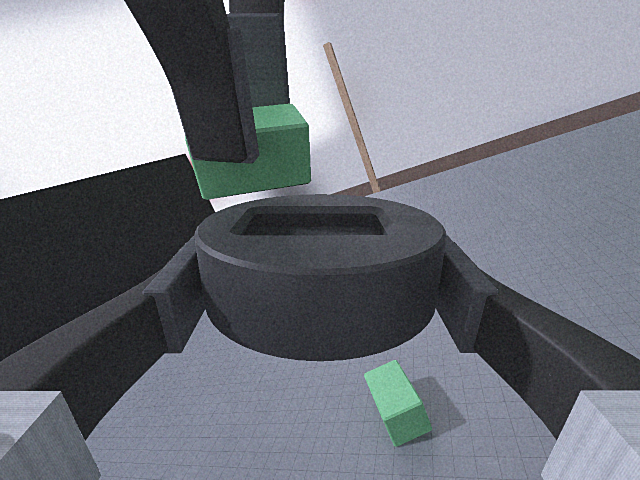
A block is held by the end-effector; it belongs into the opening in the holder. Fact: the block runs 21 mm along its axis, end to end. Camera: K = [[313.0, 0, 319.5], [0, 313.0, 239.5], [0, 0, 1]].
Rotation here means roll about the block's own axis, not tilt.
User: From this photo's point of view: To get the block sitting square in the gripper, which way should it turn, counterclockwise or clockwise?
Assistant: Clockwise

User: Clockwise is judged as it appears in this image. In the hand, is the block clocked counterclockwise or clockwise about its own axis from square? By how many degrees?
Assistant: Counterclockwise, 26°

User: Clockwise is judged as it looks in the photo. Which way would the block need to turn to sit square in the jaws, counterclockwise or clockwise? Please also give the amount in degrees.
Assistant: Clockwise, 26°

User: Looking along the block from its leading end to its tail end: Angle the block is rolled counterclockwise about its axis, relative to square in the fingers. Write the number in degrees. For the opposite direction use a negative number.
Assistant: -26
